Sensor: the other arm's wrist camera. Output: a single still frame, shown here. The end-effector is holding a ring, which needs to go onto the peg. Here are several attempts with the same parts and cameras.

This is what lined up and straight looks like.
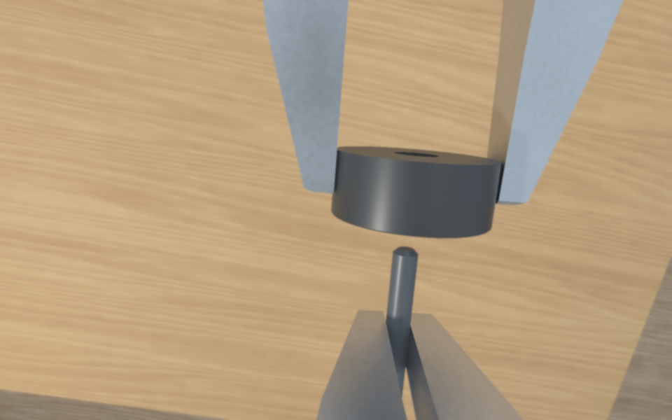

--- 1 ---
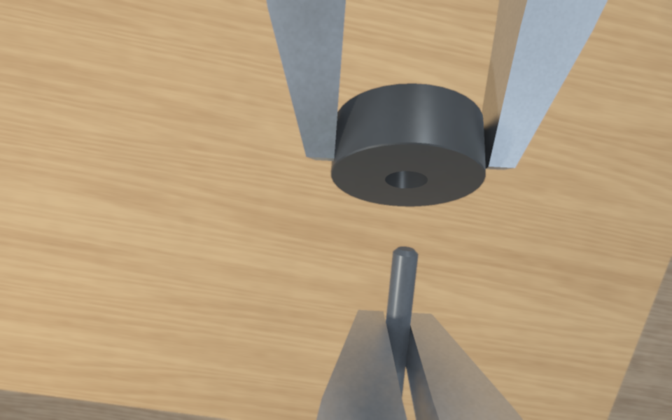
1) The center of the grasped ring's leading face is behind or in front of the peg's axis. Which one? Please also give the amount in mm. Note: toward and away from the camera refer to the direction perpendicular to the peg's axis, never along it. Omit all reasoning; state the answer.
behind, 5.6 mm
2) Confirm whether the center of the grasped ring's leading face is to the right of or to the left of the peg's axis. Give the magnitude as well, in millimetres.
left, 1.7 mm
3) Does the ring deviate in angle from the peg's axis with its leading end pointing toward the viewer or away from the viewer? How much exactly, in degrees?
toward, 31°
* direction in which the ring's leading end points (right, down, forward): [-0.07, 0.94, -0.34]

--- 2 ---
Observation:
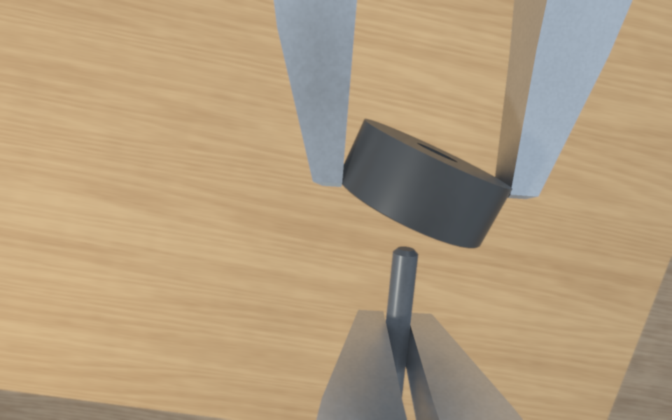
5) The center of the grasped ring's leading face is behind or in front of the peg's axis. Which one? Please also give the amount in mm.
behind, 2.3 mm
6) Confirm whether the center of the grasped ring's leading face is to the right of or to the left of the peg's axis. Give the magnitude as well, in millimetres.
left, 0.4 mm
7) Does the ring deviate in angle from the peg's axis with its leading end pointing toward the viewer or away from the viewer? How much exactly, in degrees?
away, 1°
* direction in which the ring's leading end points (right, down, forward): [-0.40, 0.88, 0.26]

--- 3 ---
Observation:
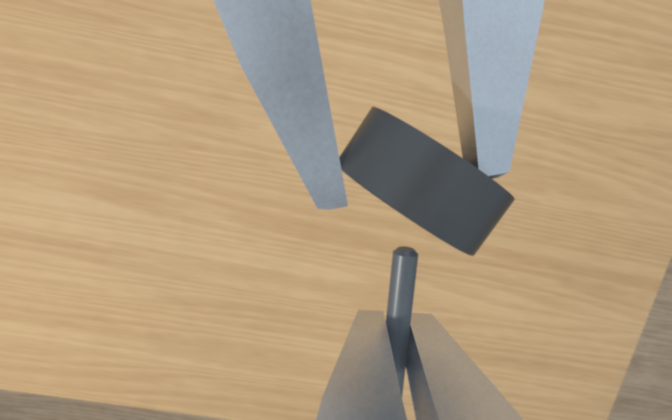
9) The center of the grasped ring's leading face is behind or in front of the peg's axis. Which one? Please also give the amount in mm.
in front, 3.8 mm
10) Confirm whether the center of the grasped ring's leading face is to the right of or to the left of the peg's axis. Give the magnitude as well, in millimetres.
left, 1.6 mm
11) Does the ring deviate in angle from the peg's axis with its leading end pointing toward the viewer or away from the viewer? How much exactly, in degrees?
toward, 7°
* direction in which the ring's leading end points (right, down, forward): [-0.55, 0.82, 0.15]

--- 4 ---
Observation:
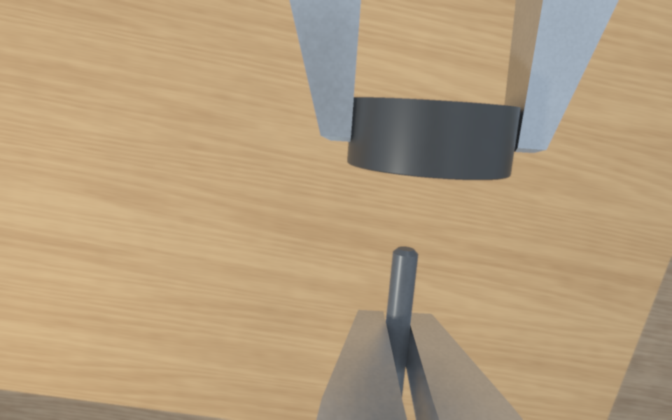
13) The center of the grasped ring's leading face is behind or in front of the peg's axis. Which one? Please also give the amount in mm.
behind, 1.5 mm
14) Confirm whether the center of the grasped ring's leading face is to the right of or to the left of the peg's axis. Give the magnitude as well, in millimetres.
right, 2.7 mm
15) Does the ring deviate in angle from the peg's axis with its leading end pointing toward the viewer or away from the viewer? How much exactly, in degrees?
0°
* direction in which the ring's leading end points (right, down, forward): [-0.06, 0.98, 0.21]

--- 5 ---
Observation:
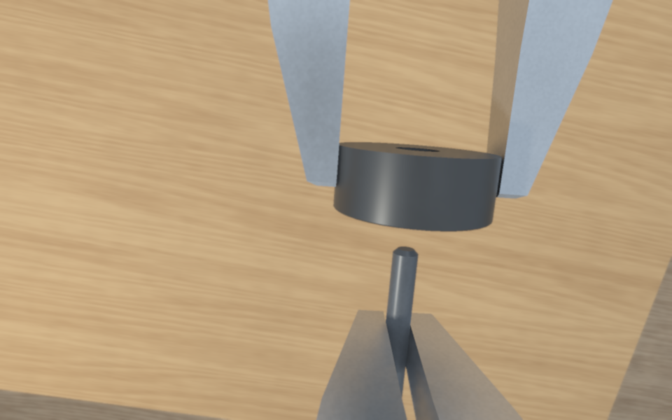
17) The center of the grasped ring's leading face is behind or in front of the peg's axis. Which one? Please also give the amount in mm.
behind, 1.4 mm
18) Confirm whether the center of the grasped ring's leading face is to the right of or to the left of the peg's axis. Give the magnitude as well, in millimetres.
right, 0.2 mm
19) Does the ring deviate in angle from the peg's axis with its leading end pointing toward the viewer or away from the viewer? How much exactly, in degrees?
0°
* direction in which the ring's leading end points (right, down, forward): [-0.07, 0.98, 0.20]
